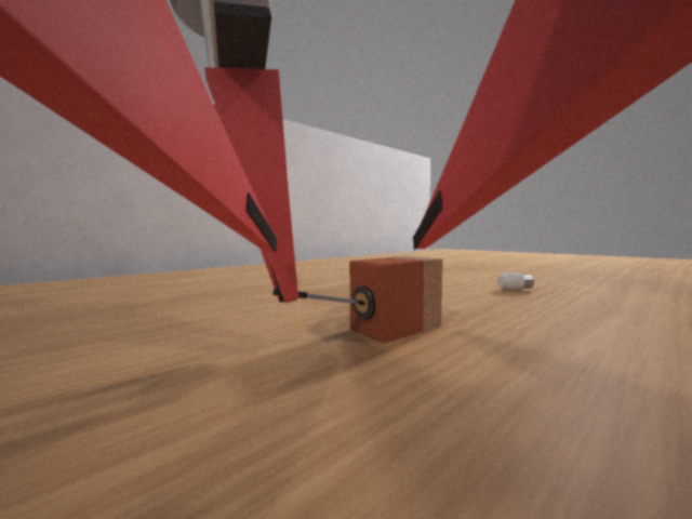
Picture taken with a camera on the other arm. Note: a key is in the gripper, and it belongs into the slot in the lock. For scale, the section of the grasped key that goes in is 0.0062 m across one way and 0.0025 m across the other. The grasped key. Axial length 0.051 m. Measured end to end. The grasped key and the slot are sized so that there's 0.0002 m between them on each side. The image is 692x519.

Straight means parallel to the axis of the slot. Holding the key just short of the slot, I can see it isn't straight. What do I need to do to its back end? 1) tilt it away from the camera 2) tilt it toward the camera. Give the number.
2

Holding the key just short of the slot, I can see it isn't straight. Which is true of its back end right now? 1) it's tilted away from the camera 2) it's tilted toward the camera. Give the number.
1

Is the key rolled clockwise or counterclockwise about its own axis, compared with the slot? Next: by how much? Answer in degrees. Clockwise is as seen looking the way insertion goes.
Can't tell exactly from this view: probably between 6° clockwise and 35° counterclockwise. I'd look again from closer, or from another side.

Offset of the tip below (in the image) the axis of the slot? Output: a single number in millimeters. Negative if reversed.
-1

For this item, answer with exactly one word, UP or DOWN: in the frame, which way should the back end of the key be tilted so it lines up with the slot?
DOWN
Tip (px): (357, 302)
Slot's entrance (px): (361, 302)
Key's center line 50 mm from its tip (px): (275, 292)
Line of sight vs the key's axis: 68°
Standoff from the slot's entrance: 3 mm
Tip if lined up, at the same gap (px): (357, 303)
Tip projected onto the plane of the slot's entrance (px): (362, 301)
